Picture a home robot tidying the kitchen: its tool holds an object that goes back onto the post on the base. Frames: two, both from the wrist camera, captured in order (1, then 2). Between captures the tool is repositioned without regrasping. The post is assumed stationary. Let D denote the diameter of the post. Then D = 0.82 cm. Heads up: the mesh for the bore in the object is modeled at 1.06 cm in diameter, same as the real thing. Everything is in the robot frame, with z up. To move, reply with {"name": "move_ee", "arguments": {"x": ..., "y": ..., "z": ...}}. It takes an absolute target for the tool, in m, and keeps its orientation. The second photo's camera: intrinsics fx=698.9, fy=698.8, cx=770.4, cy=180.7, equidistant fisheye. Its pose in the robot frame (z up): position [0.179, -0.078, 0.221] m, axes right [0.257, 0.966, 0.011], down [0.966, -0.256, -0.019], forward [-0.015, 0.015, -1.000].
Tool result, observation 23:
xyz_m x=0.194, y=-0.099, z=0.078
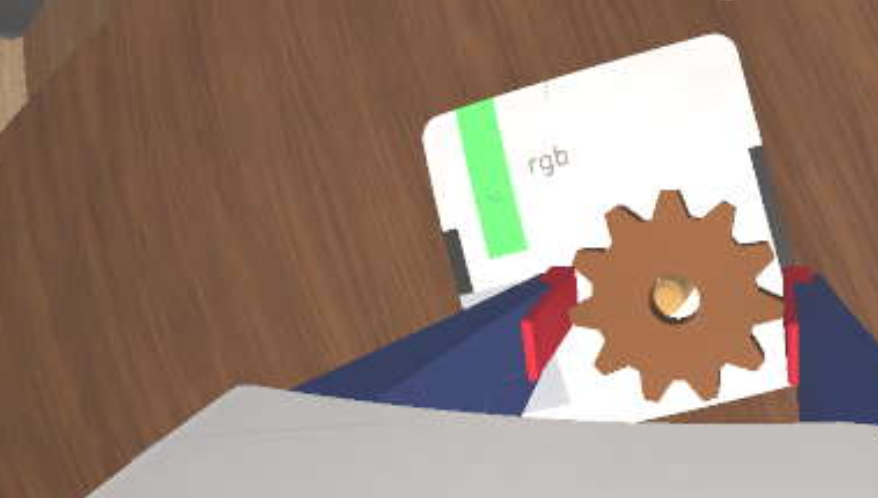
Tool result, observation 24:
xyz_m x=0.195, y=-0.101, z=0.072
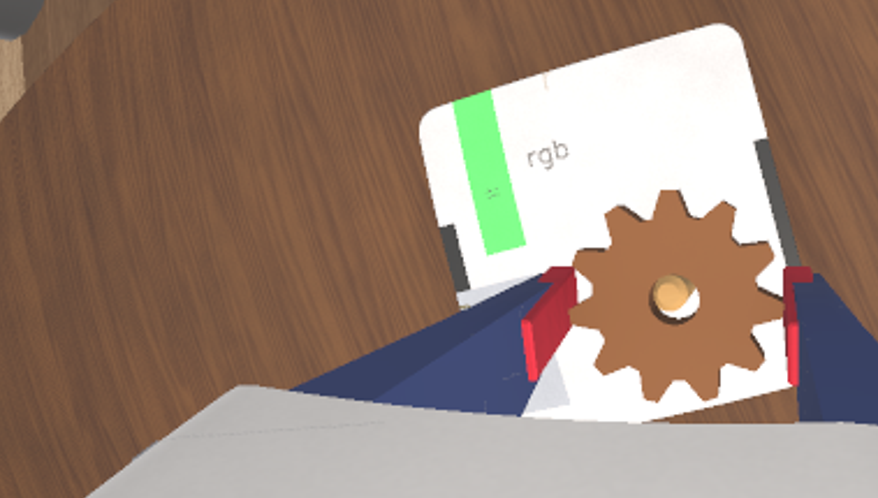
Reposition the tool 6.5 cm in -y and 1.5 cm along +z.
{"name": "move_ee", "arguments": {"x": 0.195, "y": -0.166, "z": 0.087}}
